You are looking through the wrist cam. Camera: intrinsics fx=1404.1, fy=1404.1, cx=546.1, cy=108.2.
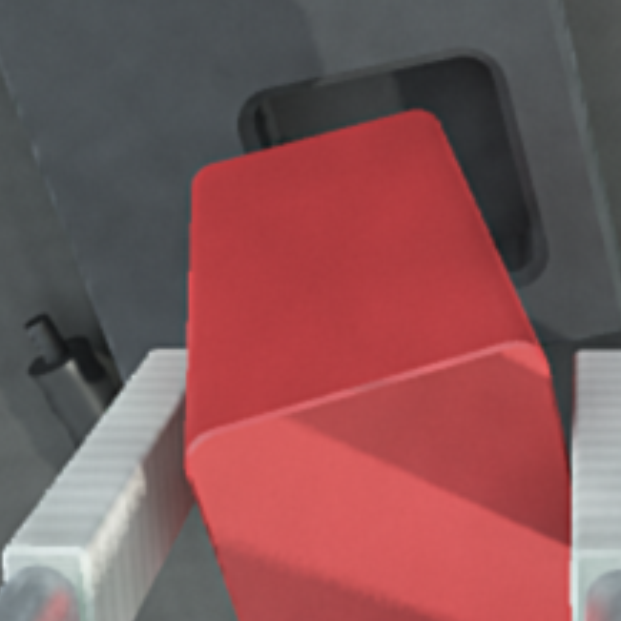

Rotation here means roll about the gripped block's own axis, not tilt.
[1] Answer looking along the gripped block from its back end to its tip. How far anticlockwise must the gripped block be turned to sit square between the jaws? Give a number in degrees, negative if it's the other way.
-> -11

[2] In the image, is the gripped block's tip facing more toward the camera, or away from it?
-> Away
